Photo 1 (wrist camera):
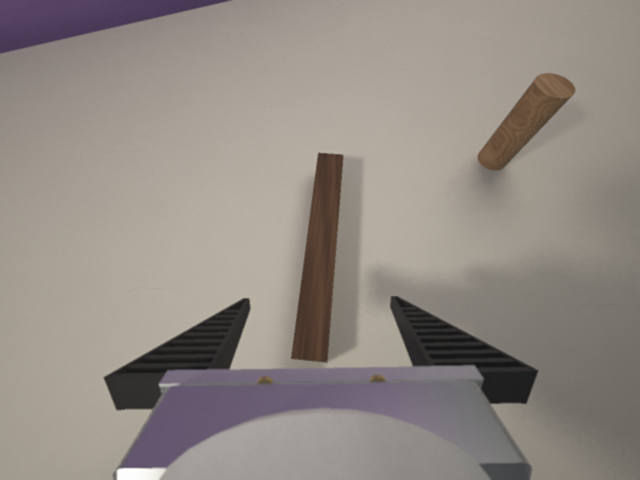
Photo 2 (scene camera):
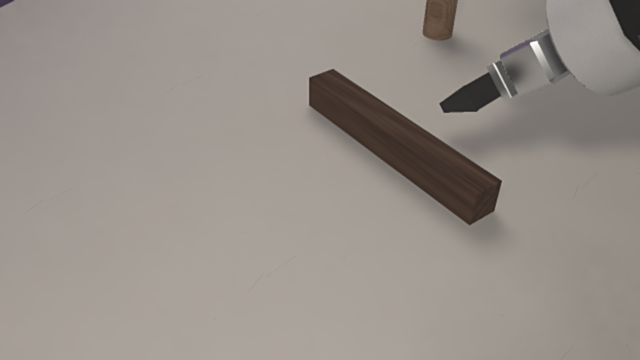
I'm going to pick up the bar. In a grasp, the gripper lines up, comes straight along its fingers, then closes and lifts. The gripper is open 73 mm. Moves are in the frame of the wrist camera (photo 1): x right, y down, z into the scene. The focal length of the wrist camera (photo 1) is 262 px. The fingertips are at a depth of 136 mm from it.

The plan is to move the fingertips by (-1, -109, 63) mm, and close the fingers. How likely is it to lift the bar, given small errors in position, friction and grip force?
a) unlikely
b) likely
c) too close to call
a

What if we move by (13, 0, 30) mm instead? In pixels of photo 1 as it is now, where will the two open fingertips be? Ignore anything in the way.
(282, 292) and (397, 290)

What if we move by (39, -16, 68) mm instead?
(323, 261) and (417, 260)

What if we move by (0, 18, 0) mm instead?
(250, 337) and (390, 334)

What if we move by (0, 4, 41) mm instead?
(266, 295) and (373, 293)
